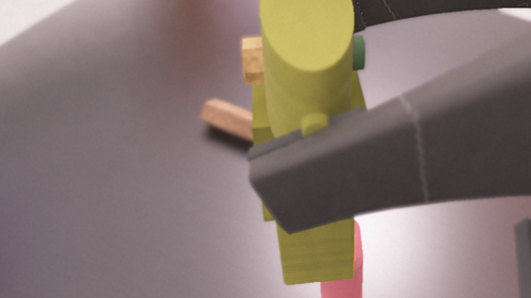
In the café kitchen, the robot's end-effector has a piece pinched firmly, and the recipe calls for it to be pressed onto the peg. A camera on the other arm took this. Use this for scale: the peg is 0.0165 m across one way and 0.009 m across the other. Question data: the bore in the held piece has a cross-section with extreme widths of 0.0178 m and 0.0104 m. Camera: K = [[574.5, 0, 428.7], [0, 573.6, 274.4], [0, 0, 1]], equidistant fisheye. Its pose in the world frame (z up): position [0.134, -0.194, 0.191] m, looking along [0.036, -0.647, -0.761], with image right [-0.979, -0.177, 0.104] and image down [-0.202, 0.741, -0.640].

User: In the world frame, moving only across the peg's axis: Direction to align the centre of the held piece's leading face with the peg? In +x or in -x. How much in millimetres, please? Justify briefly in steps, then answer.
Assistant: Move right ≈ 5.2 mm, along [-0.95, -0.32, 0.00]
Move away from the camera ≈ 1.0 mm, along [0.32, -0.95, 0.00]
x: 5.2 × -0.95 + 1.0 × 0.32 = -4.6 mm
Answer: -x, 4.6 mm

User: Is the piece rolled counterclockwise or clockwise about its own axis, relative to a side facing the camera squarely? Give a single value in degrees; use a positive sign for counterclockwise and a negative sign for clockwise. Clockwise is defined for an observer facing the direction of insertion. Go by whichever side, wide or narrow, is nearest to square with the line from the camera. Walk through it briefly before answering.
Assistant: Across its bottom, its midline runs from (280, 246) to (347, 239)
Square to the camera, that would run from (280, 245) to (347, 240)
So it's rolled about 2° counterclockwise
Answer: 2

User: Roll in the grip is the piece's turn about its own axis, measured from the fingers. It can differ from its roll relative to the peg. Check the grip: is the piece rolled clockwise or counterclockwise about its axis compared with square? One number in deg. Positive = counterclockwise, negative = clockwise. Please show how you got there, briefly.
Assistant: Across its bottom, its midline runs from (280, 246) to (347, 239)
Square in the fingers, that would run from (280, 244) to (347, 240)
So it's rolled about 3° counterclockwise
Answer: 3

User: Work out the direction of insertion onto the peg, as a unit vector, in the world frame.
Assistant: [0.00, 0.00, -1.00]

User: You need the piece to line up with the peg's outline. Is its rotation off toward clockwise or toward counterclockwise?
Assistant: It's off toward counterclockwise.

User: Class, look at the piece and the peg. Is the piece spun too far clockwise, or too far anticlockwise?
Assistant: anticlockwise

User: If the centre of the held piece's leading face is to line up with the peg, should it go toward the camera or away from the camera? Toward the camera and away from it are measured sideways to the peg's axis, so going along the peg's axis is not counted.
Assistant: away

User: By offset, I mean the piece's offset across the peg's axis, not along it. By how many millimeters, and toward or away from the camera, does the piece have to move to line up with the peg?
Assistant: 1.0 mm away from the camera.

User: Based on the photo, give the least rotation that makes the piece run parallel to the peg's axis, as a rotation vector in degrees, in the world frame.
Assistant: [0, 0, 0]

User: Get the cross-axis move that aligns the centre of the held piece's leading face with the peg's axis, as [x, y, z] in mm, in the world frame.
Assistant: [-4.6, -2.6, 0.0]

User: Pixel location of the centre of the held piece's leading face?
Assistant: (314, 242)

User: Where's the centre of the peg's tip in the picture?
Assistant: (339, 239)

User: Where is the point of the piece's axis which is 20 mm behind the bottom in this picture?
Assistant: (309, 164)

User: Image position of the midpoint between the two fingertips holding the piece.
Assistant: (273, 93)

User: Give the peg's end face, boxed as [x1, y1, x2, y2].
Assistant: [322, 214, 358, 266]

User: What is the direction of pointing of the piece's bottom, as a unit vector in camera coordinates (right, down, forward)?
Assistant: [-0.10, 0.64, 0.76]

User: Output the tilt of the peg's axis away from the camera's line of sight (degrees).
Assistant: 43°

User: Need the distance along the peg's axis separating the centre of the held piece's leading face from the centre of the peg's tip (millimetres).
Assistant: 0.4 mm

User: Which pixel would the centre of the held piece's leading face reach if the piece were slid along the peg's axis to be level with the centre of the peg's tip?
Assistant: (314, 244)
